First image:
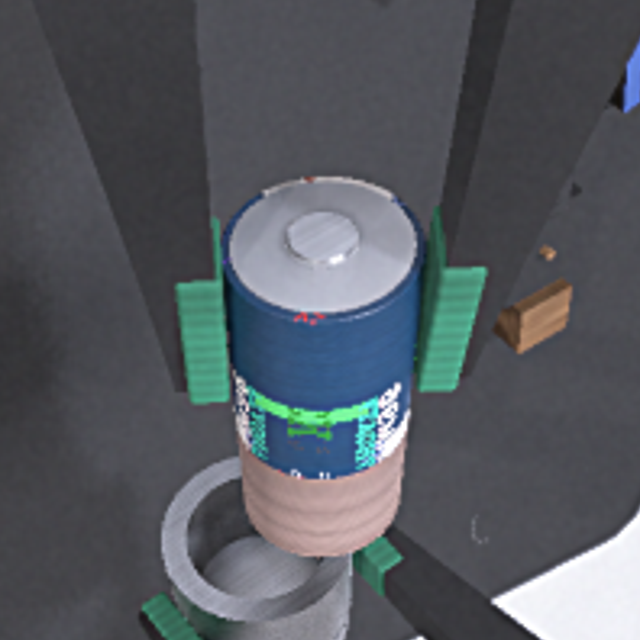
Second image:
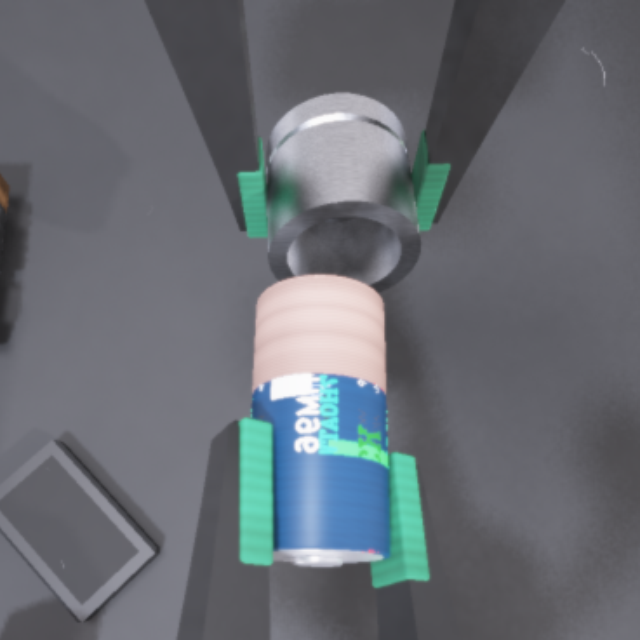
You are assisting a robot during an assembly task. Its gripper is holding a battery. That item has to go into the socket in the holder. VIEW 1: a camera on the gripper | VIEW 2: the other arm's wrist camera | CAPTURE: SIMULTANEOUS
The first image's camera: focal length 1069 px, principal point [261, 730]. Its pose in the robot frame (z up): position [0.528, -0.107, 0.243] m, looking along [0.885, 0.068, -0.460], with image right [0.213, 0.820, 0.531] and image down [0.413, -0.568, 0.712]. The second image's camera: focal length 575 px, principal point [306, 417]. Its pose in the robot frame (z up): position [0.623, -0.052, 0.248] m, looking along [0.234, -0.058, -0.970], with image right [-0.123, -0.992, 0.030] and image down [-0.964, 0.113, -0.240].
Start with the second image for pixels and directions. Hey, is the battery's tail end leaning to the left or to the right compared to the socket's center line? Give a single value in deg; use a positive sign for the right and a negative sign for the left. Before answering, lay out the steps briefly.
Tip at [320, 308]
50 mm back along its center line: [317, 557]
If it were straight, that would be at [334, 554]
The difference has a component of 18.3 px to the left
At about 5.71 px/mm, that's 18.3 / 5.71 = 3.2 mm
Its tail end leans asin(3.2 / 50) = 4° that way, so its tip points to the right
=> -4
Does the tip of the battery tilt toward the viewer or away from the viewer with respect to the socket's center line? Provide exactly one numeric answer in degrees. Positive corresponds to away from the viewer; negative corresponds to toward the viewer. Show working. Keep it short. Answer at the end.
Tip at [320, 308]
50 mm back along its center line: [317, 557]
If it were straight, that would be at [334, 554]
The difference has a component of 3.4 px away from the viewer
At about 0.99 px/mm, that's 3.4 / 0.99 = 3.4 mm
Its tail end leans asin(3.4 / 50) = 4° that way, so its tip points toward the viewer
=> -4
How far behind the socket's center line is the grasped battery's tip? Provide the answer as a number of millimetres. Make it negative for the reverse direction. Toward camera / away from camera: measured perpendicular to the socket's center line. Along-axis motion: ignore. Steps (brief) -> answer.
The second image: tip at [320, 308], socket at [344, 257]
The first image: tip at [321, 494], socket at [256, 535]
Let g be the gap along the axis, d the offset away from the second image's camera, and s the offset to the right in the second image
s ≈ -6.1 mm
In the second image it looks 9.6 mm out along the axis: 0.79 g + 0.62 d + 0.02 s = 9.6
In the first image it looks 11.5 mm across the axis (right is positive): -0.56 d - 0.83 s = 11.5
Solving: g = 21.3 mm, d = -11.5 mm
=> -11.5
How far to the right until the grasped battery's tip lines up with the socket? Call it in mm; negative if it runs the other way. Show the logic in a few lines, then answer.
Tip at [320, 308], socket at [344, 257]
Gap along the axis ≈ 21.6 mm
Pushed straight in, it lands at [315, 225]
Its miss has a component of 26.6 px to the left
Scale that way ≈ 4.37 px/mm
Offset = 26.6 / 4.37 = 6.1 mm
=> 6.1
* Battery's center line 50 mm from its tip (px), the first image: [322, 244]
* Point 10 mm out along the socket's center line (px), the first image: [253, 507]
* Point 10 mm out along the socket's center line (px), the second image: [347, 292]
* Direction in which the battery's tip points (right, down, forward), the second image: [0.02, -0.95, 0.32]
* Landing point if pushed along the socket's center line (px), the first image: [321, 557]
